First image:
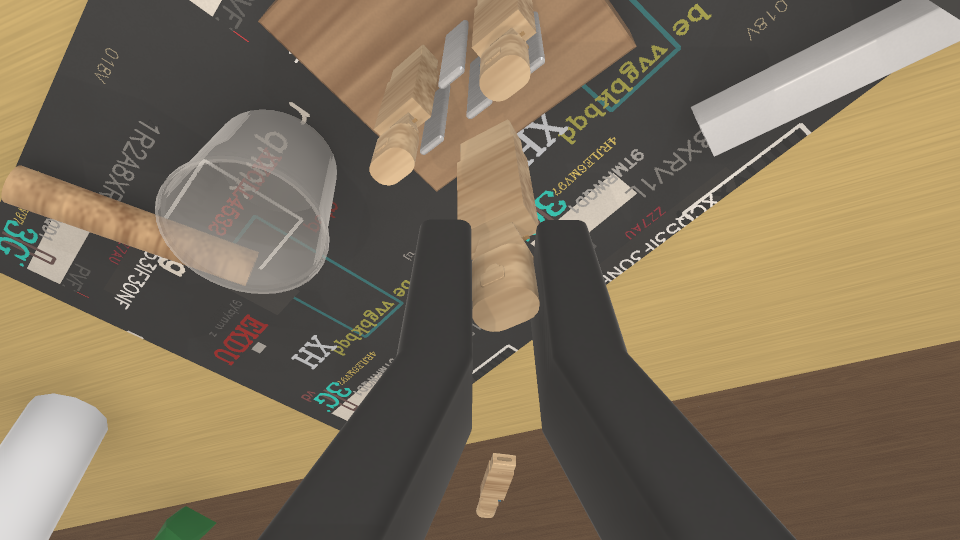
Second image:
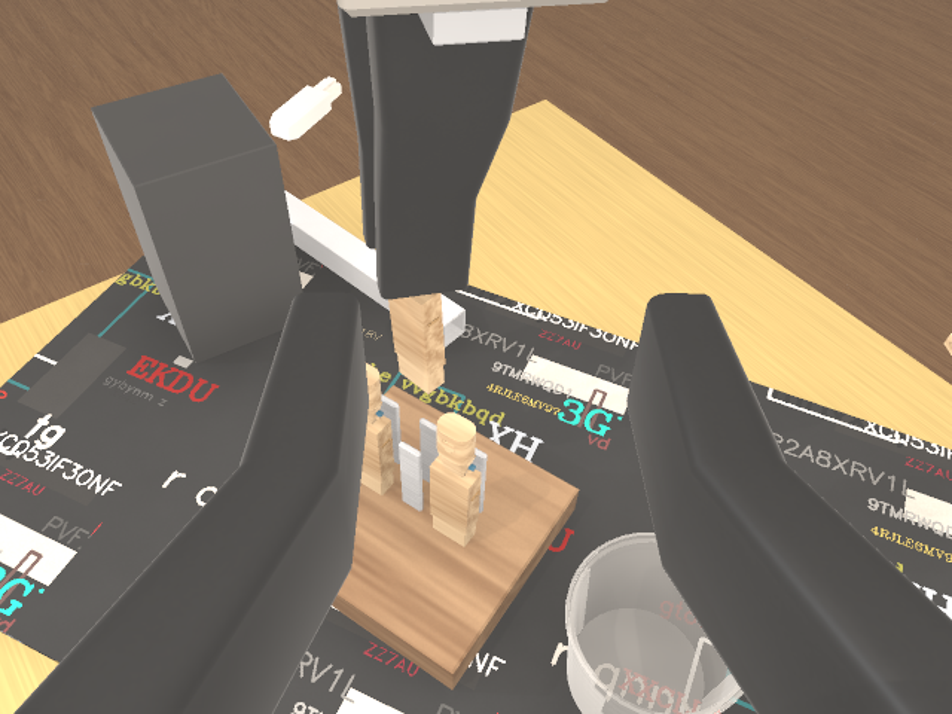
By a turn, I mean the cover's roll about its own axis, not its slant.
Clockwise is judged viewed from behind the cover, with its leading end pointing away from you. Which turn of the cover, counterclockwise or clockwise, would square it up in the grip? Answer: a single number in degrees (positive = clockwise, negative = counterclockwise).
30
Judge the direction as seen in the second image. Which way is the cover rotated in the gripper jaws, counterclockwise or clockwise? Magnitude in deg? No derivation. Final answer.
counterclockwise, 30°
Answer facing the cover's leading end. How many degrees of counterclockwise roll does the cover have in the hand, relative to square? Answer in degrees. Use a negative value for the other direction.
-30
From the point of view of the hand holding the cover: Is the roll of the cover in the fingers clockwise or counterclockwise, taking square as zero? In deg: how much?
counterclockwise, 30°
